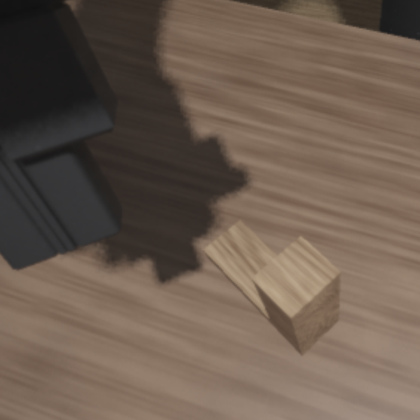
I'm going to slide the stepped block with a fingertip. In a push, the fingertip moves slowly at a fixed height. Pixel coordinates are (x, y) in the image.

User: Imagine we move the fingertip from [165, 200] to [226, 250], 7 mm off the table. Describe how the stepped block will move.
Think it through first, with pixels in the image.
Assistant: In the image, it goes mostly right.
The center of mass is at [287, 292]. Projected to the push's height, it's at [290, 305].
The push's line passes through the center of mass.
Pushing right, through the center of mass, slides it with almost no turn.
Answer: It slides along with almost no turn.
